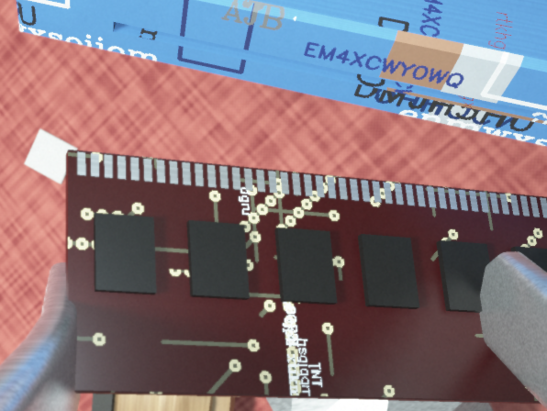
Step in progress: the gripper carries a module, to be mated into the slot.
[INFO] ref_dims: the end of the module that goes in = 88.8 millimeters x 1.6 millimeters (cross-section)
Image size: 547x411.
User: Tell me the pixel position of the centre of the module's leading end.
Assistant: [341, 178]

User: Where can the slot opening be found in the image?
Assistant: [380, 83]

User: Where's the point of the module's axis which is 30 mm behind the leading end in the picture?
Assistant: [361, 364]

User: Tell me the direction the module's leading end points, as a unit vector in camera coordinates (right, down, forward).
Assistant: [-0.02, -0.96, 0.28]

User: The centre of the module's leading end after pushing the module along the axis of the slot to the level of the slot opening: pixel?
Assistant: [354, 107]

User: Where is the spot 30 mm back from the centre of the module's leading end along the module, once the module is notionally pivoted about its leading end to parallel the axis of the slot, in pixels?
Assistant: [309, 342]

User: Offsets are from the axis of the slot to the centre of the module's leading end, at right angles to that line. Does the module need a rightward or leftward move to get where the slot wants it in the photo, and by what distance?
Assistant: Rightward, 3 mm

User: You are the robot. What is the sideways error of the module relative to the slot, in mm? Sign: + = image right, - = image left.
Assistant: -3 mm

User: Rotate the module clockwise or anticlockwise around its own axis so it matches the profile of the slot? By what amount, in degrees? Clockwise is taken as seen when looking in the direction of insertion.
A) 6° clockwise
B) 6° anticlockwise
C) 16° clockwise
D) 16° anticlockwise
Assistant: D

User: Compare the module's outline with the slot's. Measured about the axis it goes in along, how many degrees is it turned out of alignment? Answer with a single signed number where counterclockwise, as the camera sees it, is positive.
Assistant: -16 degrees

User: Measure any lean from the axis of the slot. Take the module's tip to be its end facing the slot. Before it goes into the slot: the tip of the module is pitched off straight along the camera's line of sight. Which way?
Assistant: Toward the lens

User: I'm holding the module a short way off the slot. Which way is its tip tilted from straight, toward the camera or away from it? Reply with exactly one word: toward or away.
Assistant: toward

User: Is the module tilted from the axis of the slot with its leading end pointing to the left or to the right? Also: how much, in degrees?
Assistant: left, 15°

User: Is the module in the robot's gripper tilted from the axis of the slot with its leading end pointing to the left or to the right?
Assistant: left

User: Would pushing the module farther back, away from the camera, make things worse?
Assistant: Yes

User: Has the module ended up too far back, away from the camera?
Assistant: Yes

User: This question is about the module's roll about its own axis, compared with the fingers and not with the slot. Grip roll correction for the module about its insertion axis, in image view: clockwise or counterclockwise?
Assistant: counterclockwise
